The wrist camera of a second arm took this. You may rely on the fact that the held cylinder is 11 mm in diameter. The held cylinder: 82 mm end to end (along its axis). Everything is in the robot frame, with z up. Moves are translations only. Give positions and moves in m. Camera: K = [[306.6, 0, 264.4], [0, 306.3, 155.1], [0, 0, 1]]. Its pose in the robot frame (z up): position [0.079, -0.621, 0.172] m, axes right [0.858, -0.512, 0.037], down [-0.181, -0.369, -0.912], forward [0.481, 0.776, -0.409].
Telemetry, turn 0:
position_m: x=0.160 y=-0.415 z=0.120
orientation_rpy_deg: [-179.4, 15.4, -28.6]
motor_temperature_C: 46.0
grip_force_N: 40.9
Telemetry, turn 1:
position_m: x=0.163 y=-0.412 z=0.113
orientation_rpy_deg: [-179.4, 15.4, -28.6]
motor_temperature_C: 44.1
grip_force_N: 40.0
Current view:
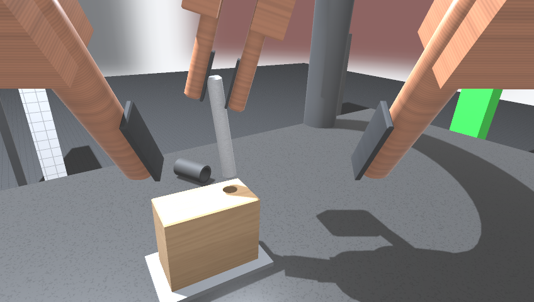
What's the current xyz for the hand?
x=0.163 y=-0.412 z=0.113
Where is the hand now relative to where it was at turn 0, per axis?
x=0.003 y=0.003 z=-0.007
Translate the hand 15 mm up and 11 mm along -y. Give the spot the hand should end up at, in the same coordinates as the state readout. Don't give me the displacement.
x=0.163 y=-0.423 z=0.128
